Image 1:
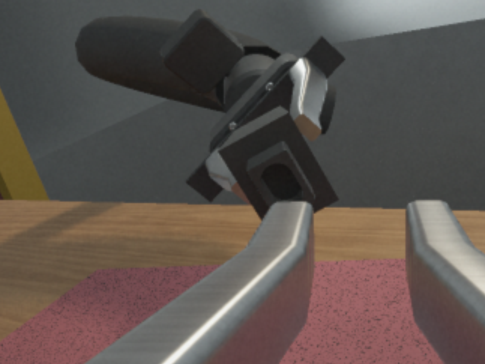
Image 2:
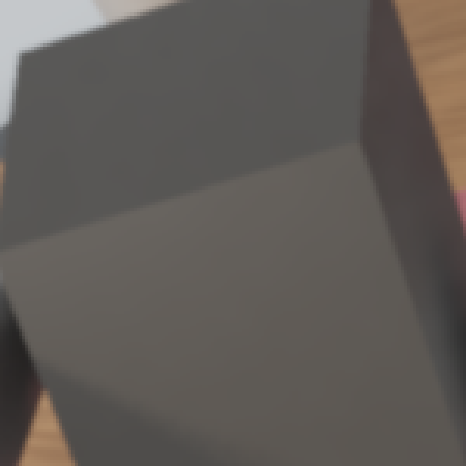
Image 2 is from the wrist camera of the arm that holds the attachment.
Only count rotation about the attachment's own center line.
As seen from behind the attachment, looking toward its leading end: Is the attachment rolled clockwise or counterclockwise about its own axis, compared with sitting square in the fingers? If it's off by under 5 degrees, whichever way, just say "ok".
Counterclockwise

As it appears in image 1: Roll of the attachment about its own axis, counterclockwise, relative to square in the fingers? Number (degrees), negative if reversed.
-18

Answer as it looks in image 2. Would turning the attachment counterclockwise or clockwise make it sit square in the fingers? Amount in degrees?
18 degrees clockwise
